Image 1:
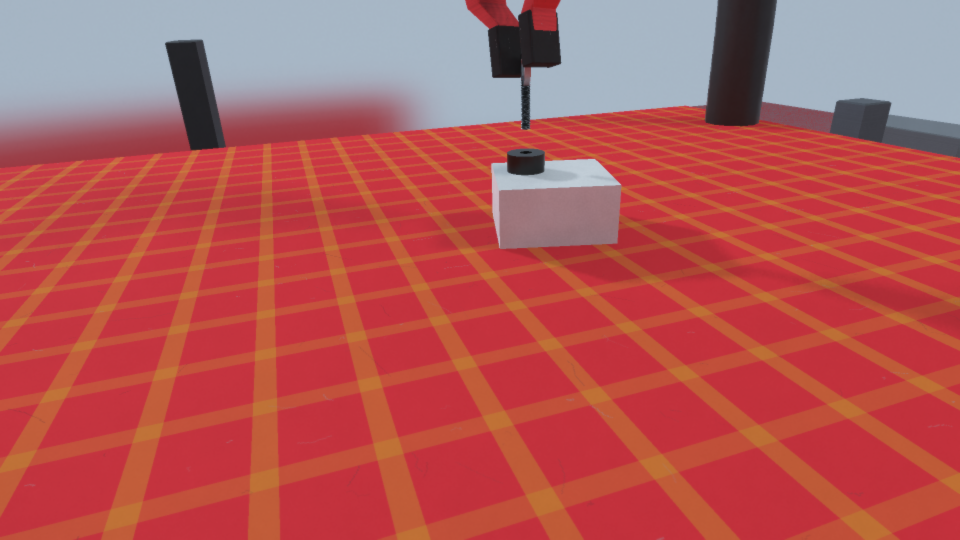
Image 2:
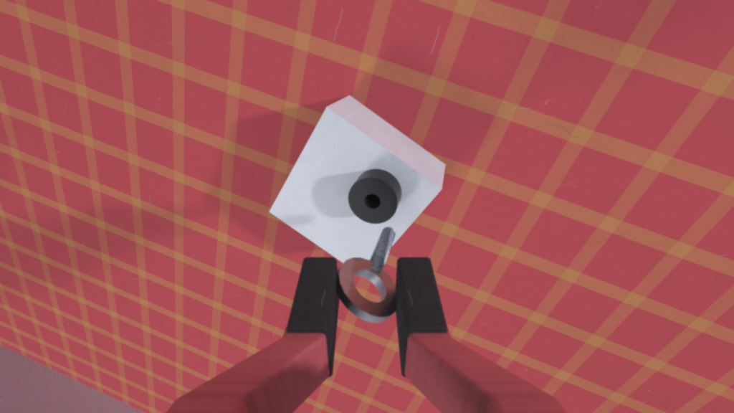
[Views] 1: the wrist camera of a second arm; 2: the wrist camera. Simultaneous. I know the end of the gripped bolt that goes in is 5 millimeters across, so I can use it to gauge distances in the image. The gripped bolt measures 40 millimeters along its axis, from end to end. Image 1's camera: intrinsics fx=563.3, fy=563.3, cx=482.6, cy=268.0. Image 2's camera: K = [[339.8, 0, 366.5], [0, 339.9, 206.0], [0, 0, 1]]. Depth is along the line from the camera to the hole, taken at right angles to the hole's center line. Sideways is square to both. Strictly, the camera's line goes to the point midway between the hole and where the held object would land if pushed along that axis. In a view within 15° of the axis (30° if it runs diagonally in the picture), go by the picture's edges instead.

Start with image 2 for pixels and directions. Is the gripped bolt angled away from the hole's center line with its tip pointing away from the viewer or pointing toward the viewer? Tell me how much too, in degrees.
0 deg
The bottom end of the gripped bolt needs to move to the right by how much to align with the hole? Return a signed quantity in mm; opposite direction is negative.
-10.1
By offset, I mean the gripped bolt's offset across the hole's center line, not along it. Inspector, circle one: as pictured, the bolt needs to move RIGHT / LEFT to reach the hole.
Left
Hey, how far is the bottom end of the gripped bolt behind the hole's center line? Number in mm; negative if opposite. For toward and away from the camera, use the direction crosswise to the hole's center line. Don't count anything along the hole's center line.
3.2
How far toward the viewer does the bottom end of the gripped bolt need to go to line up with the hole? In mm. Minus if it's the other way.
3.2
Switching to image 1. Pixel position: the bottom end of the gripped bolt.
[525, 129]
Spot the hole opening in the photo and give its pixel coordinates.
[525, 152]
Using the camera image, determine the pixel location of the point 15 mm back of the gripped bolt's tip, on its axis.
[525, 98]
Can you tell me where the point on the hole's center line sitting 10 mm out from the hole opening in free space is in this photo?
[525, 132]
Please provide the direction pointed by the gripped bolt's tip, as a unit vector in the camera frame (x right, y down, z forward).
[0.03, 0.91, 0.40]
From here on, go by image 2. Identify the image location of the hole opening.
[372, 201]
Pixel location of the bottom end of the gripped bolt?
[388, 232]
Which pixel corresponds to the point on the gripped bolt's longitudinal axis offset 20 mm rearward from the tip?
[375, 265]
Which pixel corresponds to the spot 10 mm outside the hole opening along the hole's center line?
[365, 213]
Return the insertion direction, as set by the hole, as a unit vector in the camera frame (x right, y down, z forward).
[0.25, -0.43, 0.87]
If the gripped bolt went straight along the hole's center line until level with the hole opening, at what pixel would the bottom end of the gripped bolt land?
[393, 219]
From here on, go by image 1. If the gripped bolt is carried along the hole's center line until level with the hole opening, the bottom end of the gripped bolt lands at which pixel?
[525, 147]
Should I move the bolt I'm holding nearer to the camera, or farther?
I should move it nearer.
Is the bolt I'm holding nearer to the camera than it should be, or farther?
It's farther than it should be.
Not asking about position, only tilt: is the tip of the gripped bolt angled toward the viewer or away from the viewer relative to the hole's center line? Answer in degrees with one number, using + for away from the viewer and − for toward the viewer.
0
